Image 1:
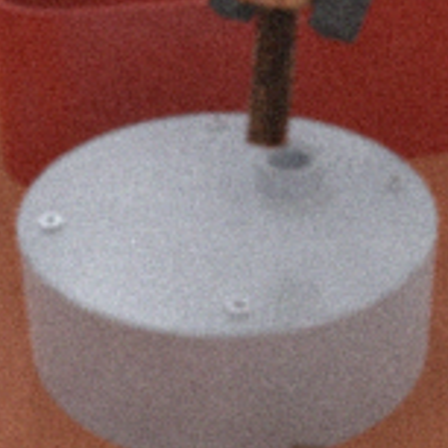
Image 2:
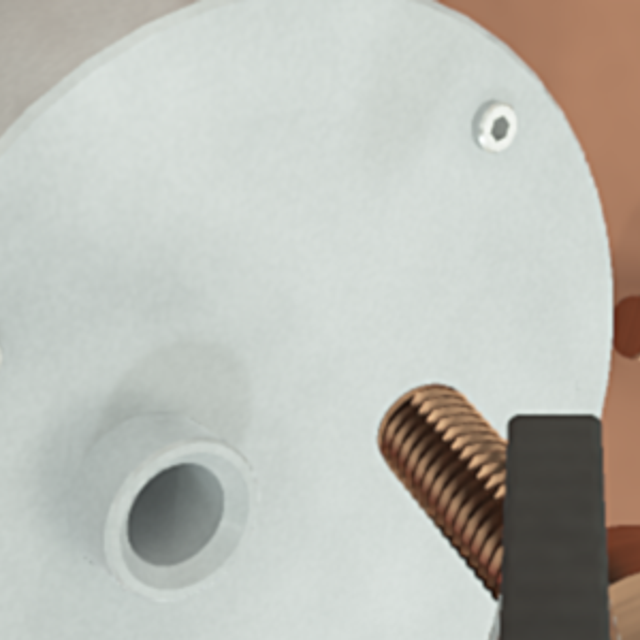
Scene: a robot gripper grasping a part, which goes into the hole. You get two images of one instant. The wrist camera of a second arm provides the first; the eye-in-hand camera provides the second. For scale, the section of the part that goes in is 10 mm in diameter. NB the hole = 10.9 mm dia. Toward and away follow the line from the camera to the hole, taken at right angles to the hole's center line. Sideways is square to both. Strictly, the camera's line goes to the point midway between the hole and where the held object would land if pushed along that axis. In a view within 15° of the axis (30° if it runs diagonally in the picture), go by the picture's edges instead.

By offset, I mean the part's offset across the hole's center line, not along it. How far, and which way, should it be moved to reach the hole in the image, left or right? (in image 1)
5.3 mm right

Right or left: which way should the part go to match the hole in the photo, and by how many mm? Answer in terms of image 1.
Right, 5.3 mm

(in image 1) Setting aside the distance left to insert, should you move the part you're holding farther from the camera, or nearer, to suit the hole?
Farther

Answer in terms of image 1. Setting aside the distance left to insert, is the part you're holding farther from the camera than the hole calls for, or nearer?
Nearer

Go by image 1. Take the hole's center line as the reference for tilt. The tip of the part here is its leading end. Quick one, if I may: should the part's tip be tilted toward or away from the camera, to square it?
Away

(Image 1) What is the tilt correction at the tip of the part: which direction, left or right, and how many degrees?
Right, 5°
